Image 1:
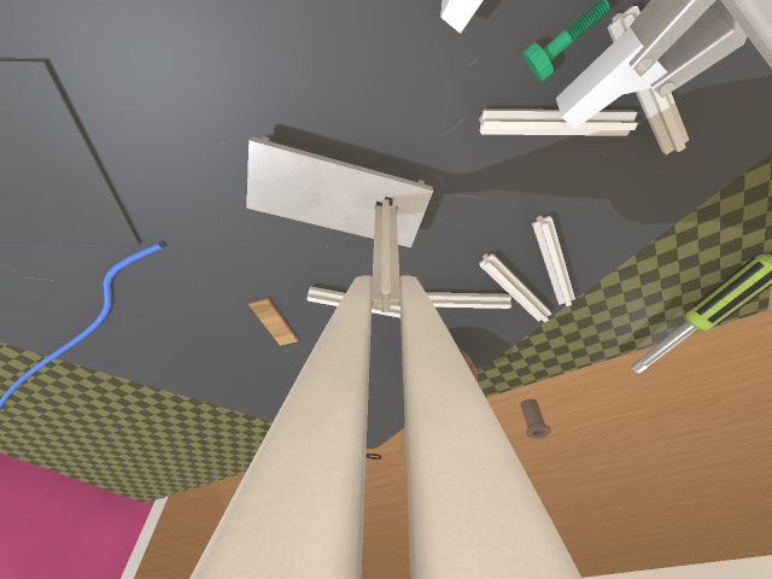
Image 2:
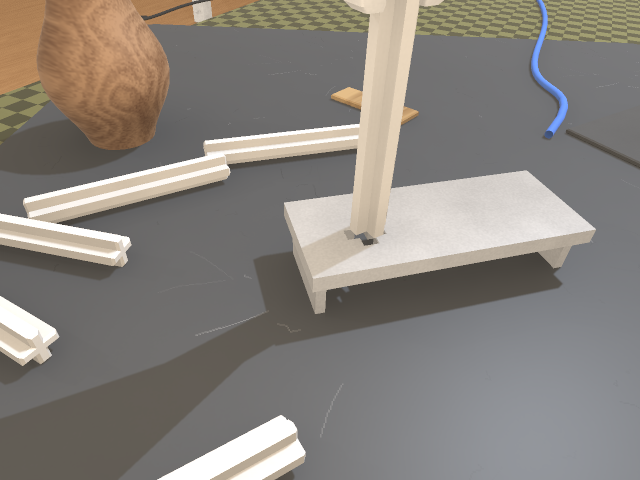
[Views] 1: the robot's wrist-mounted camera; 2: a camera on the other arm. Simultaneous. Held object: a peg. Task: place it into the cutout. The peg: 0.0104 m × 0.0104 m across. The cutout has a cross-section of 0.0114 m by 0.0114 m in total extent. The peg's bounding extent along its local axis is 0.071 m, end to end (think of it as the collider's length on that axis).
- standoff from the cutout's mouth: 1.5 mm
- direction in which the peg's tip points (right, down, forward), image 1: [0.00, -0.65, 0.76]

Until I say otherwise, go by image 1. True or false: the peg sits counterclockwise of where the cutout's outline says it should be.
True.

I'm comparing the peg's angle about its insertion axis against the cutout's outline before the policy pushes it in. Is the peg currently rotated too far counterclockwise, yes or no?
Yes.
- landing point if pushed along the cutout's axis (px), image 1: (385, 206)
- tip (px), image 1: (385, 208)
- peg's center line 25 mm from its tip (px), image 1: (385, 234)
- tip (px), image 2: (367, 228)

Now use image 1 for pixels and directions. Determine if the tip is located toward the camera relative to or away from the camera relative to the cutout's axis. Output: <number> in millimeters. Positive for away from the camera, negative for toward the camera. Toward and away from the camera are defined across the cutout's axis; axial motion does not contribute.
-0.6
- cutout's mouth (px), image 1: (386, 207)
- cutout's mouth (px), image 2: (364, 231)
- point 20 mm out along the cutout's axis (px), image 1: (386, 228)
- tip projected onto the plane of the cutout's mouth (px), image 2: (366, 232)

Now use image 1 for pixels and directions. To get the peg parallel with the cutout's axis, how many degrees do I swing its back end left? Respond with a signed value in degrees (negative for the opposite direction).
0
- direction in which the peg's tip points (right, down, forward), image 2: [-0.03, 0.77, 0.64]
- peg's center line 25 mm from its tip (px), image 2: (377, 151)
